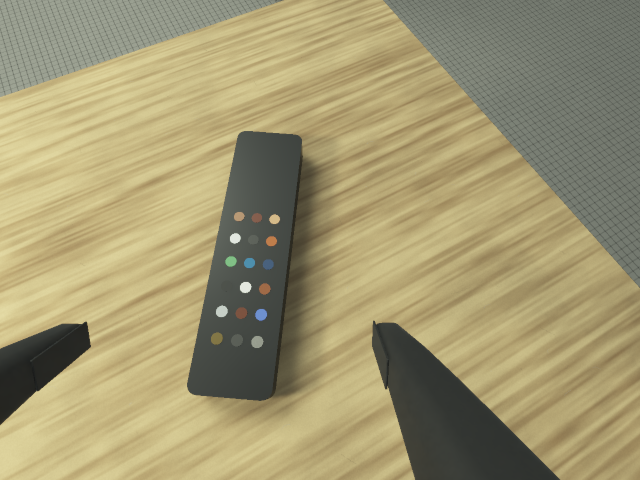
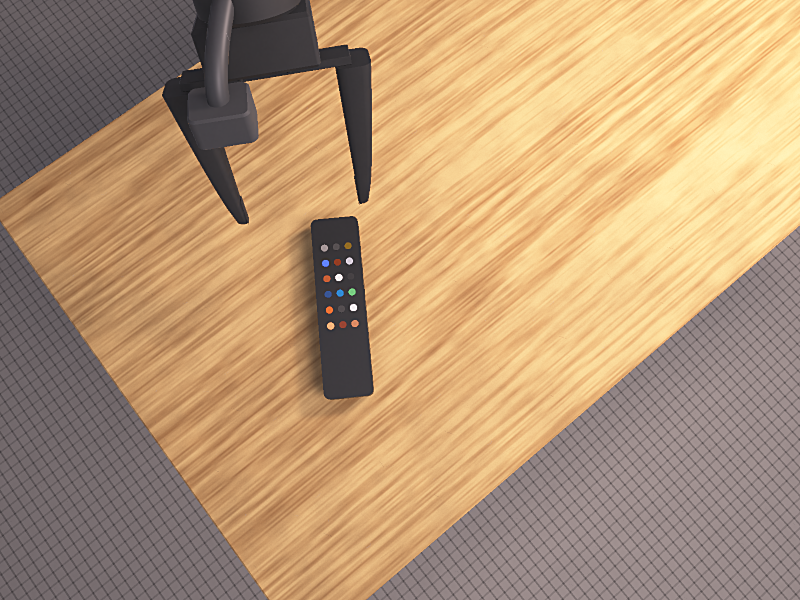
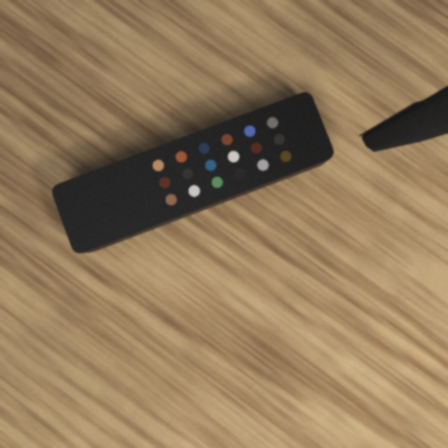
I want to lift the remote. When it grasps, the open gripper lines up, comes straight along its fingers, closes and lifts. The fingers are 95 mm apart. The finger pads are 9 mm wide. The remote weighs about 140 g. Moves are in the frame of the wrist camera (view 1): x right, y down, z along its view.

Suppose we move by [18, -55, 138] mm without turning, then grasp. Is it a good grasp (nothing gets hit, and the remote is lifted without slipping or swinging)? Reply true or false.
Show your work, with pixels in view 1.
Open fingertips: [238, 207] and [369, 208]
Their height above the table: 5 mm
Way in: a finger hits the remote at [232, 218].
Answer: false
